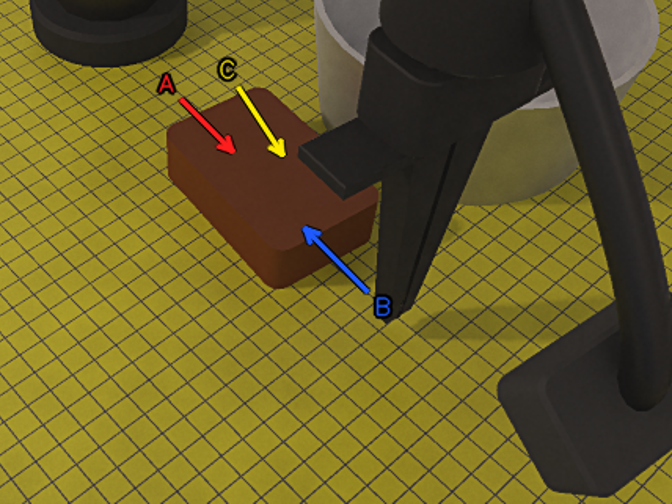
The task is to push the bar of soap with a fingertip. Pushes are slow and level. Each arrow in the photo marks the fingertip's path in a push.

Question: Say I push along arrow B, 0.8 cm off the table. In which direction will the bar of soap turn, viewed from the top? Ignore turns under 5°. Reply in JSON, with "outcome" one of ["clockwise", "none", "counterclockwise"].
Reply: {"outcome": "none"}
